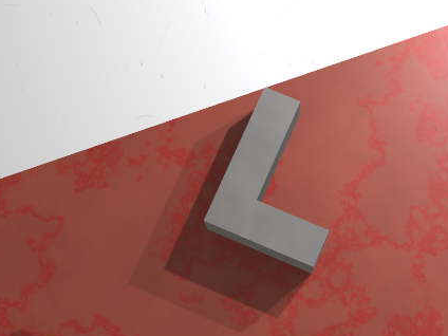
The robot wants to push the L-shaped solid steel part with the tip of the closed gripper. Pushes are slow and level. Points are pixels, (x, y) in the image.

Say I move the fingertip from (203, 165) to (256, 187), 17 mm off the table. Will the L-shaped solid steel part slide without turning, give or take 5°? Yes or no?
Yes
